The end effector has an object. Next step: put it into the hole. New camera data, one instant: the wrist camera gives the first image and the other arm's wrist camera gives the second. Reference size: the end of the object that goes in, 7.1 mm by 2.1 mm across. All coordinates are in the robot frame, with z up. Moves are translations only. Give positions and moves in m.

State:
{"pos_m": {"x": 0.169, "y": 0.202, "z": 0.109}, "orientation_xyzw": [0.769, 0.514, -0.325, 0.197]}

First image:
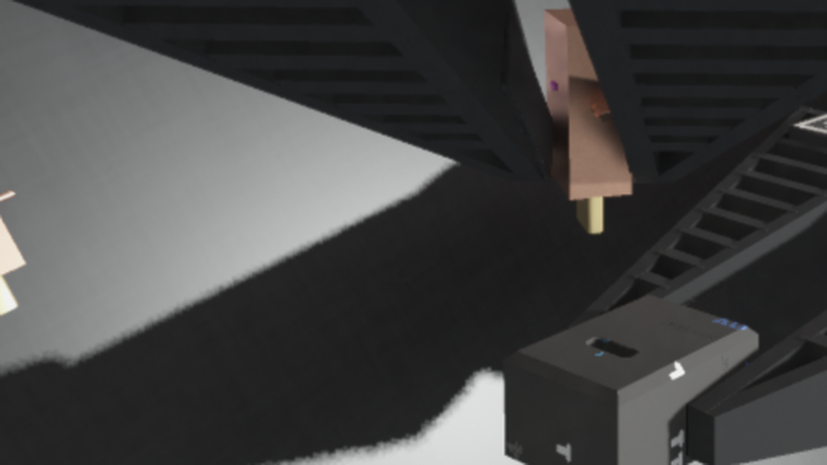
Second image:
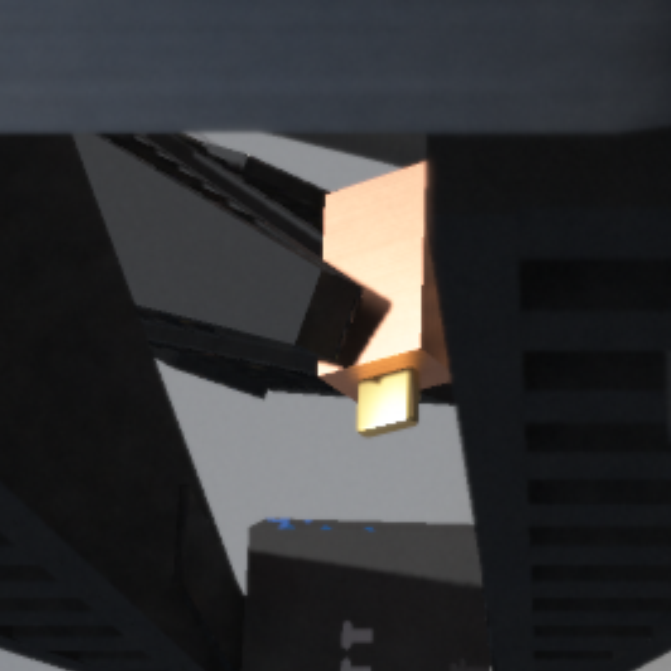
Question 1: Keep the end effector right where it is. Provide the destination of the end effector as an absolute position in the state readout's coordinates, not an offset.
{"x": 0.169, "y": 0.202, "z": 0.109}
